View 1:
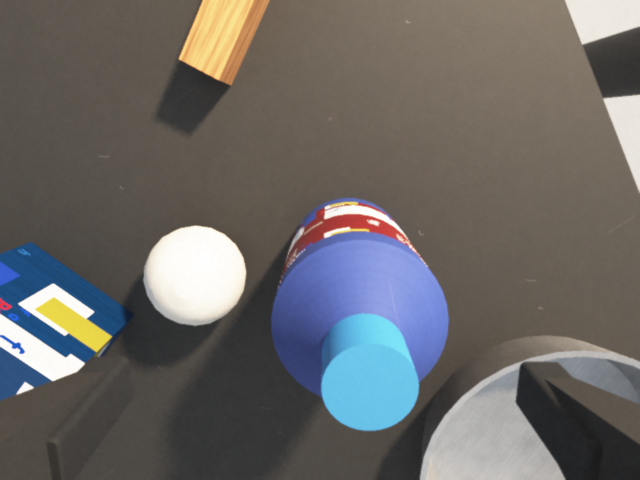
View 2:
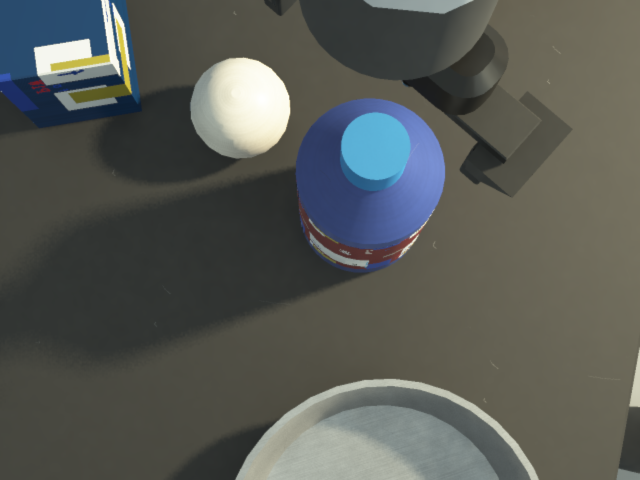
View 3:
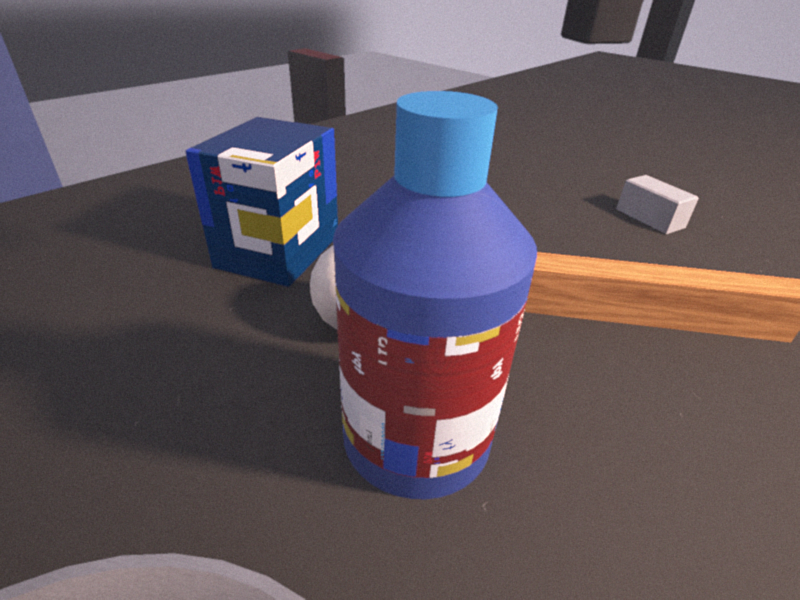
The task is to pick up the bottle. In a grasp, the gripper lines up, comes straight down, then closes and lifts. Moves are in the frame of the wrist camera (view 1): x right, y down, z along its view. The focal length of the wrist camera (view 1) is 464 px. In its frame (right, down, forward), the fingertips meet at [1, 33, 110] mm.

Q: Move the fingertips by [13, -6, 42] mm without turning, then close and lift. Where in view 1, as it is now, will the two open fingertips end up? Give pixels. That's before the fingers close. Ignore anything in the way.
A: [223, 322] and [502, 325]

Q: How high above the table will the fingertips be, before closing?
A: 122 mm

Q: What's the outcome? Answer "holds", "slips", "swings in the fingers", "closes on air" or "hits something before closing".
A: holds
